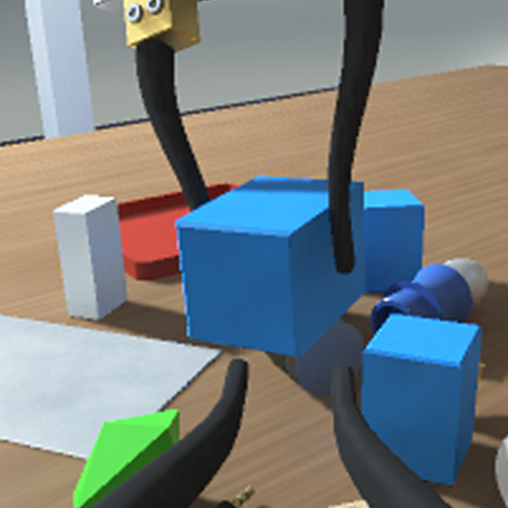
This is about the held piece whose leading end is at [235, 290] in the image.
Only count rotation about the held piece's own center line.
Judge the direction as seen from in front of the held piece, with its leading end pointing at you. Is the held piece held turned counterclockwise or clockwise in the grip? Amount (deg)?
17 deg clockwise
